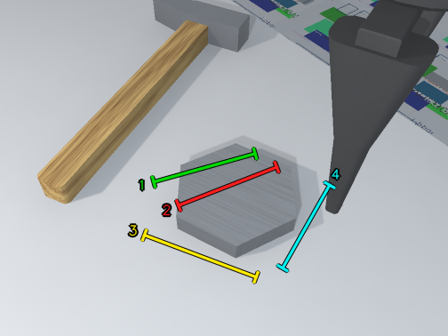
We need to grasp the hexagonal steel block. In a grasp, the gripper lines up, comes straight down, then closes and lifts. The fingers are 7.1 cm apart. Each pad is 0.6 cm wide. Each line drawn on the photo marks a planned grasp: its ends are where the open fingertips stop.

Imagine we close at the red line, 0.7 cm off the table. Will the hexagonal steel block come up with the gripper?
No
